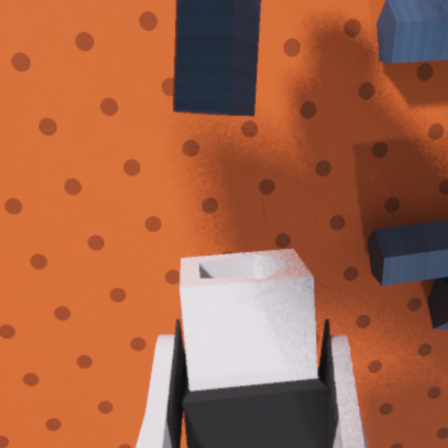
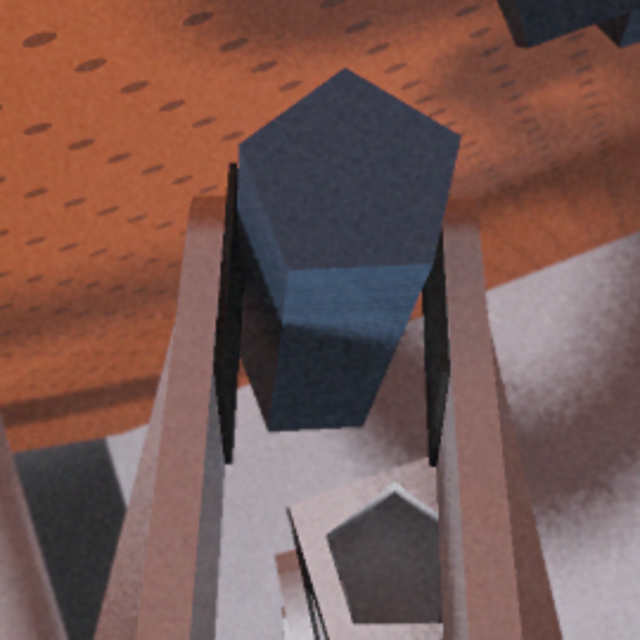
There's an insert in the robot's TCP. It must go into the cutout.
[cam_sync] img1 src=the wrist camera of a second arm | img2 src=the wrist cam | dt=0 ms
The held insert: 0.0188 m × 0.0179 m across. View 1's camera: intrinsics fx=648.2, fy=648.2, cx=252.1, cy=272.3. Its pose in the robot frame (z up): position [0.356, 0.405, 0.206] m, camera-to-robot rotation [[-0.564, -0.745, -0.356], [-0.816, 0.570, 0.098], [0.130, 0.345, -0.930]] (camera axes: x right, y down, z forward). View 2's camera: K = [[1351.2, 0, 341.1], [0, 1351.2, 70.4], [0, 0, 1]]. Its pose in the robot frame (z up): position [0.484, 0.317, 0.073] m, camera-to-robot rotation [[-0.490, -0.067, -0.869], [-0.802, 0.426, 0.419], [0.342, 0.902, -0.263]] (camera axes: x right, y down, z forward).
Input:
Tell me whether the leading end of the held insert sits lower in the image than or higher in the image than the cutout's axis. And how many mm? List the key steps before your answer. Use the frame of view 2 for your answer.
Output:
Tip at (311, 364), cutout at (396, 559)
Gap along the axis ≈ 28.9 mm
Pushed straight in, it lands at (321, 398)
Its miss has a component of 161.1 px up in the image
Scale that way ≈ 7.35 px/mm
Offset = 161.1 / 7.35 = 21.9 mm
Answer: higher, 21.9 mm
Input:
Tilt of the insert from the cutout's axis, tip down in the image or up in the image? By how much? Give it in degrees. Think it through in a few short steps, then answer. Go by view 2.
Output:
Tip at (311, 364)
50 mm back along its center line: (341, 228)
If it were straight, that would be at (283, 272)
The difference has a component of 44.3 px up in the image
At about 10.75 px/mm, that's 44.3 / 10.75 = 4.1 mm
Its rear end leans asin(4.1 / 50) = 5° that way, so its tip points down in the image
Answer: down, 5 deg
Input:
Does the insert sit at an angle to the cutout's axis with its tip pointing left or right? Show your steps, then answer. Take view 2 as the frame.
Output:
Tip at (311, 364)
50 mm back along its center line: (341, 228)
If it were straight, that would be at (283, 272)
The difference has a component of 57.6 px right
At about 10.98 px/mm, that's 57.6 / 10.98 = 5.2 mm
Its rear end leans asin(5.2 / 50) = 6° that way, so its tip points left
Answer: left
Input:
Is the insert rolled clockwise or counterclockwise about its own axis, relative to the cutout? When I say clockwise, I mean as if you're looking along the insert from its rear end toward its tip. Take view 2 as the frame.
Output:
counterclockwise
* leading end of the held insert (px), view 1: (210, 113)
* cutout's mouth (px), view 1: (241, 266)
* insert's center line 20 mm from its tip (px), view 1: (214, 17)
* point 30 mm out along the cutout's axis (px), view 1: (230, 108)
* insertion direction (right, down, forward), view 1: [0.06, 0.96, 0.26]
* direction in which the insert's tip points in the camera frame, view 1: [-0.06, 0.98, 0.21]
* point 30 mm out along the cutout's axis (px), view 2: (398, 550)
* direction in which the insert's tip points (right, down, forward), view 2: [-0.07, 0.44, 0.89]
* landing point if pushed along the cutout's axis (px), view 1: (220, 242)
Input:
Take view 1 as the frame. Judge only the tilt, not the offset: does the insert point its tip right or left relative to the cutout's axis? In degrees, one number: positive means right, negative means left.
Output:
-7
